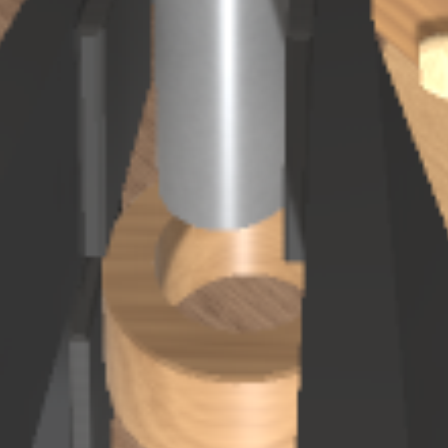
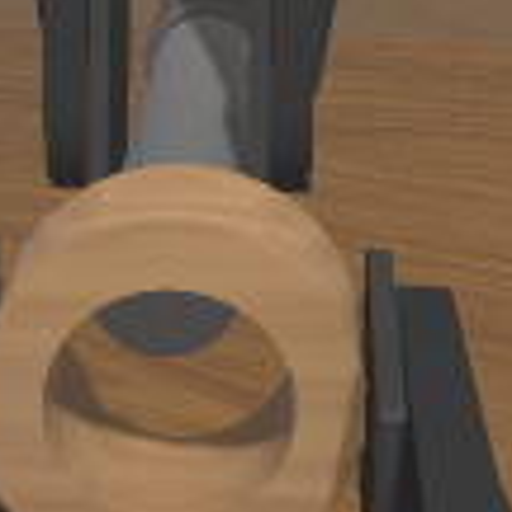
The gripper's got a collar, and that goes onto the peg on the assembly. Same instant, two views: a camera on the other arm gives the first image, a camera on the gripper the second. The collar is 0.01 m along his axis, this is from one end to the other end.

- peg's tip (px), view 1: (226, 178)
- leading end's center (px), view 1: (246, 253)
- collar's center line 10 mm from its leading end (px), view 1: (246, 346)
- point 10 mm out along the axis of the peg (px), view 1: (226, 275)
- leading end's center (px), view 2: (181, 331)
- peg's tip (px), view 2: (165, 286)
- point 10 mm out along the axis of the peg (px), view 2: (152, 352)
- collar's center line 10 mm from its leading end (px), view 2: (169, 407)
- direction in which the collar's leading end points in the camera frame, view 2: [-0.01, -0.16, 0.99]
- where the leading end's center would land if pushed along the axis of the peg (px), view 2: (188, 283)
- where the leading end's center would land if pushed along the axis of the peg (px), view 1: (246, 181)
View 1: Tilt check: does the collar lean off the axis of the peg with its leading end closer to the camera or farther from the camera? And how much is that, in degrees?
0°
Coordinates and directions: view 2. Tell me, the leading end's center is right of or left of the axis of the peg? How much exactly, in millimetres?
1.6 mm right
